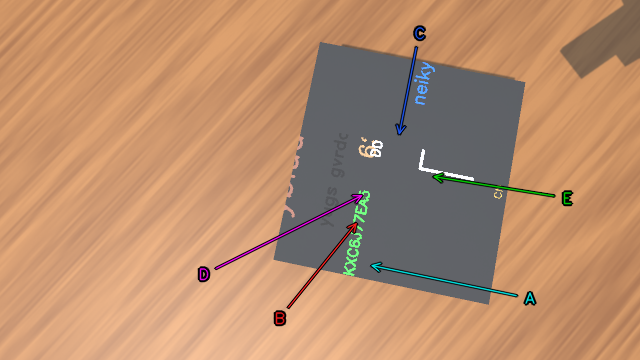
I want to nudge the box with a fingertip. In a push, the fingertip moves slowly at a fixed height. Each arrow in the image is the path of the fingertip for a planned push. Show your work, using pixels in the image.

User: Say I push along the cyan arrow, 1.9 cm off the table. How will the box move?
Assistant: Center of mass: (394, 177)
Path: (516, 295) to (372, 265)
Looking along the push, its line passes 4.2 cm left of the center of mass.
Pushing on the left turns it clockwise.
Answer: It slides, and turns clockwise by about 35° (seen from above).
